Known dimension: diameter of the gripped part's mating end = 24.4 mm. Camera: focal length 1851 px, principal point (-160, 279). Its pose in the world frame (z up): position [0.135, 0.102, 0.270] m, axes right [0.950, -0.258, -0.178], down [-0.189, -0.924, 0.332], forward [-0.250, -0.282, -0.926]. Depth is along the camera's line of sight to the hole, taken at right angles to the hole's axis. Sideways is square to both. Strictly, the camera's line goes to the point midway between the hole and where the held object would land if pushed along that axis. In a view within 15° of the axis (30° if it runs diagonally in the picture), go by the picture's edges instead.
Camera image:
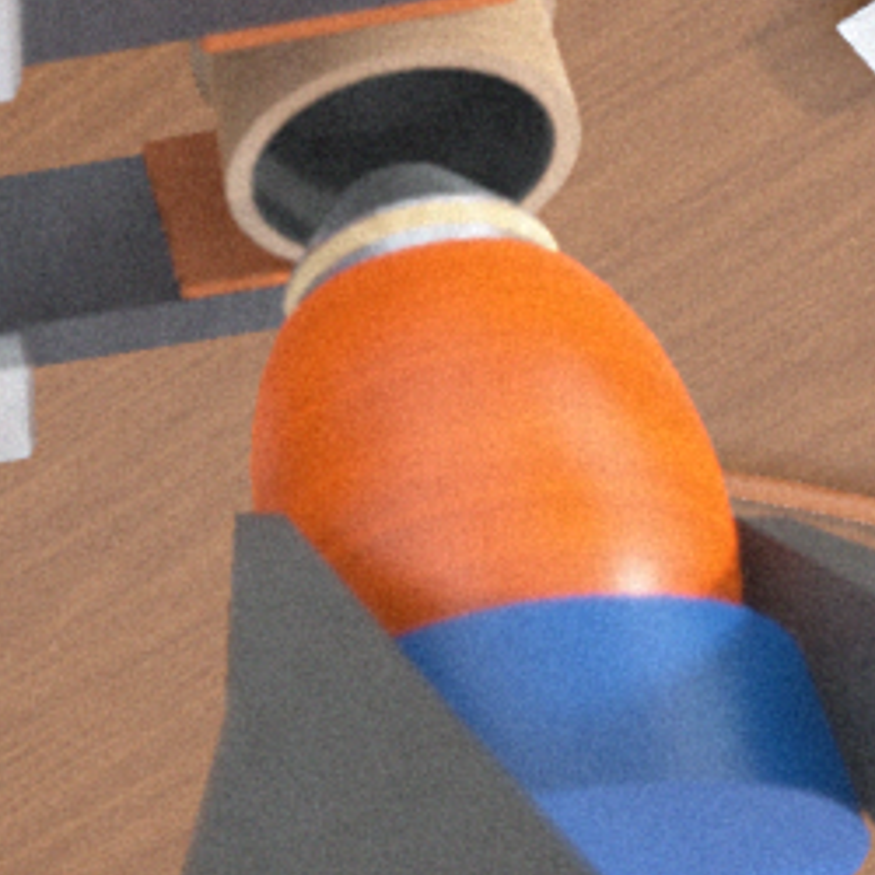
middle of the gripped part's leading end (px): (397, 203)
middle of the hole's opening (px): (400, 168)
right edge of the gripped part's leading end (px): (458, 188)
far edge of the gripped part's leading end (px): (405, 238)
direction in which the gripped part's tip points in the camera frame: [-0.02, -0.79, 0.62]
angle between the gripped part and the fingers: 38°
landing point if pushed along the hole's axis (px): (392, 184)
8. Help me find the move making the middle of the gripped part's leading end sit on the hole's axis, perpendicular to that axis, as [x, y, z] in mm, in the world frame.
[0.9, 1.8, 1.3]
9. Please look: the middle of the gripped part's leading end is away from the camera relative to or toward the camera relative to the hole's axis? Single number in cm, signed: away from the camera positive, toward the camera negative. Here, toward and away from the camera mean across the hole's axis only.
+0.2
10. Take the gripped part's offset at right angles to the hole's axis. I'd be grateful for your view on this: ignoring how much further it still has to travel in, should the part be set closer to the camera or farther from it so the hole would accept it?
closer
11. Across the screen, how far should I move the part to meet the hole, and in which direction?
1 mm to the right
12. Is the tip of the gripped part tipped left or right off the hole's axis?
left
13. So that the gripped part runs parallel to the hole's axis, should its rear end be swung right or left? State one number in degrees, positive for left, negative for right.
+2
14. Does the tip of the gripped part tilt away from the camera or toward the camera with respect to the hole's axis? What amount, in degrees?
away, 1°
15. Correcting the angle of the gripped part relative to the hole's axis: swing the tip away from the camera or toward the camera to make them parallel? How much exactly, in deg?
toward, 1°
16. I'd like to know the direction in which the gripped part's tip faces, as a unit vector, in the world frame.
[-0.03, 0.56, -0.83]
